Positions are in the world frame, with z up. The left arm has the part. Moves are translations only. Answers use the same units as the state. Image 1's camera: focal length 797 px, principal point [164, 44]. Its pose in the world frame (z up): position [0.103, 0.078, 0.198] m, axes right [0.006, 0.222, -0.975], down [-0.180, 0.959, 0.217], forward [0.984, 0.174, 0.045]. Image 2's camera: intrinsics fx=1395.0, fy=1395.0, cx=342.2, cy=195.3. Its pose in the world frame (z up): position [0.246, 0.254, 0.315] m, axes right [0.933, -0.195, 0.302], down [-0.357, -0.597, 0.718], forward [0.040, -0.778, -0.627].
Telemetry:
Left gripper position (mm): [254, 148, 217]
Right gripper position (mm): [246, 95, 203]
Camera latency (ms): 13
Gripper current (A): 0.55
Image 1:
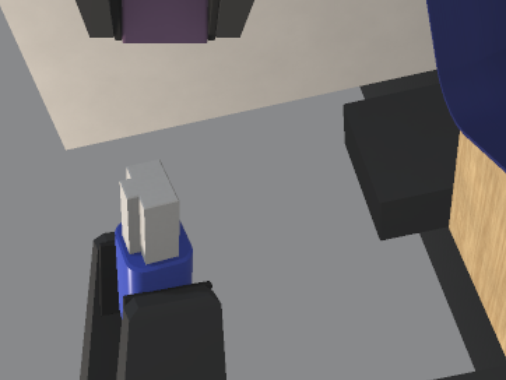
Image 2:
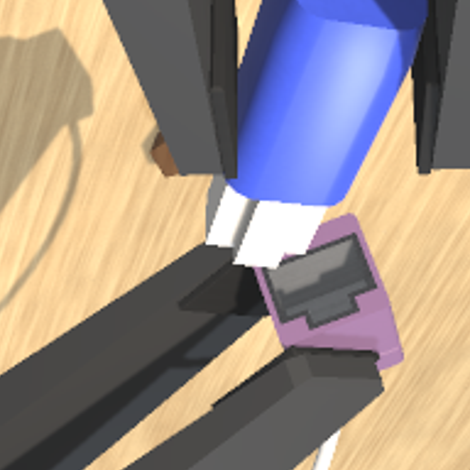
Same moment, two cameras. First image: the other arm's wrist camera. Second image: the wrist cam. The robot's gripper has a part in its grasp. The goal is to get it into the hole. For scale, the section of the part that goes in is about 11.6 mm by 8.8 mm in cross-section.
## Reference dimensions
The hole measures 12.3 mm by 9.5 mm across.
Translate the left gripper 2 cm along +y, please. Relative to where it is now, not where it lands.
[0, 20, 0]
